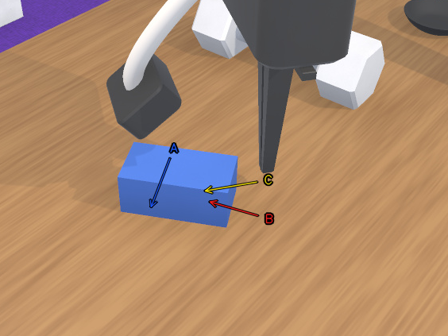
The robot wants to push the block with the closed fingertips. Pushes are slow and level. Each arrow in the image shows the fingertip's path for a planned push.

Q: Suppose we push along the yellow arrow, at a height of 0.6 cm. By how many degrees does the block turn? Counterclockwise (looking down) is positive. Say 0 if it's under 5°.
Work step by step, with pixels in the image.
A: The push goes from (257, 182) to (205, 190).
In the image, it goes mostly left.
The center of mass is at (179, 183). Projected to the push's height, it's at (179, 195).
The push's line passes through the center of mass.
Pushing left, through the center of mass, slides it with almost no turn.
Answer: 0
